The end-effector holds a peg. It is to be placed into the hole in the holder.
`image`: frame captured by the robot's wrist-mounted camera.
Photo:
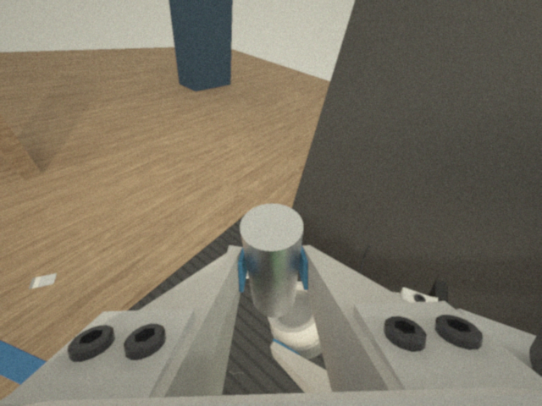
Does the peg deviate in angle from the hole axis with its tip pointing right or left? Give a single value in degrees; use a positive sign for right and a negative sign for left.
-10
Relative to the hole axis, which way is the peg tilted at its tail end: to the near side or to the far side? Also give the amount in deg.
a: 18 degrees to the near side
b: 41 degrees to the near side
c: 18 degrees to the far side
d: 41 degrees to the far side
a
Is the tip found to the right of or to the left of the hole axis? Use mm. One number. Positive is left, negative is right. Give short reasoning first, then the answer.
Tip at (273, 295), hole at (293, 304)
Gap along the axis ≈ 13.5 mm
Pushed straight in, it lands at (280, 310)
Its miss has a component of 14.6 px left
Scale that way ≈ 1.73 px/mm
Offset = 14.6 / 1.73 = 8.4 mm
Answer: 8.4
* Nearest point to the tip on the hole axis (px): (287, 289)
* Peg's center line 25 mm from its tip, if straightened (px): (259, 262)
